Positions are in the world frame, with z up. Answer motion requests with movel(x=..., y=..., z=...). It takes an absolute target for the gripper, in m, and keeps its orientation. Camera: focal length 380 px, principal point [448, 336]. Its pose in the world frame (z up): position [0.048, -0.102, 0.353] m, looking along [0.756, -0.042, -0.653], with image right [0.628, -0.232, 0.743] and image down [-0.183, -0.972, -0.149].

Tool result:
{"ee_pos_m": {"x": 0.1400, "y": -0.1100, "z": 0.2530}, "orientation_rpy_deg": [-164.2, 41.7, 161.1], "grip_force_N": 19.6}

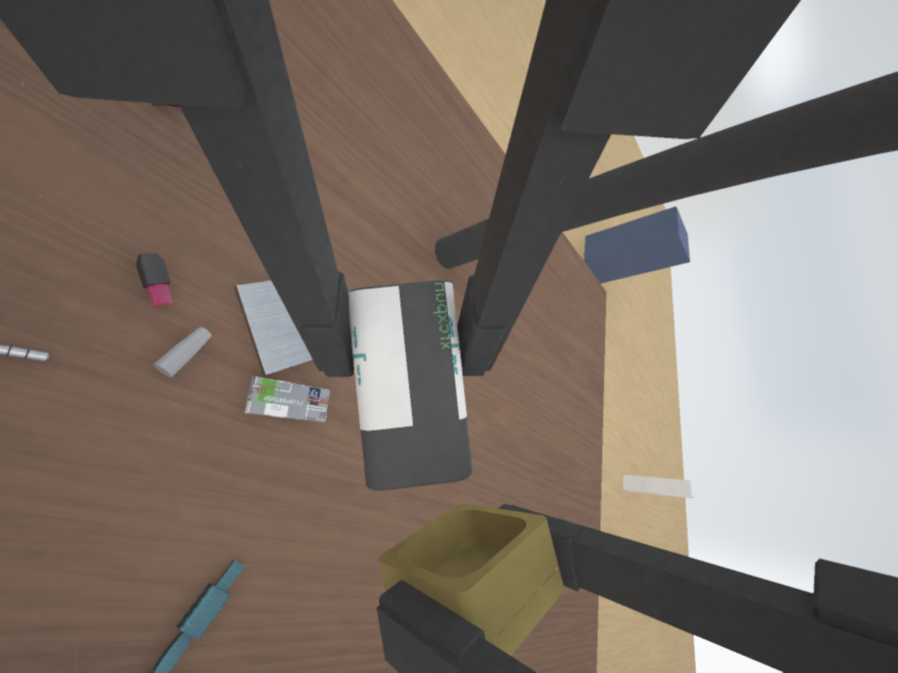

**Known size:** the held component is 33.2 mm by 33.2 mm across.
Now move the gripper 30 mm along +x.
movel(x=0.1700, y=-0.1100, z=0.2530)
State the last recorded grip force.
19.6 N
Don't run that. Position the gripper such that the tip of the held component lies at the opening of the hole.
movel(x=0.1454, y=-0.1364, z=0.2587)
